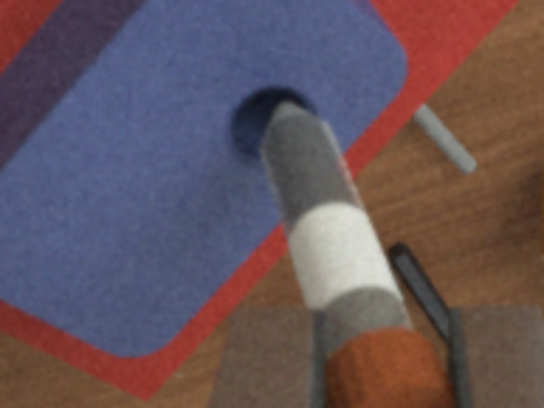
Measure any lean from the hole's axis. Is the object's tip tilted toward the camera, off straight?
Yes.
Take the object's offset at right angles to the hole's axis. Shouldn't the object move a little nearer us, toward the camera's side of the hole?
No
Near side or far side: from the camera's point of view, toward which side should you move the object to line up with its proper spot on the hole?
Far side
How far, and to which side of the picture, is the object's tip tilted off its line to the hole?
2° to the right
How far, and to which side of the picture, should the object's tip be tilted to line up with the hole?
2° to the left
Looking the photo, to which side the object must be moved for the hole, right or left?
Left
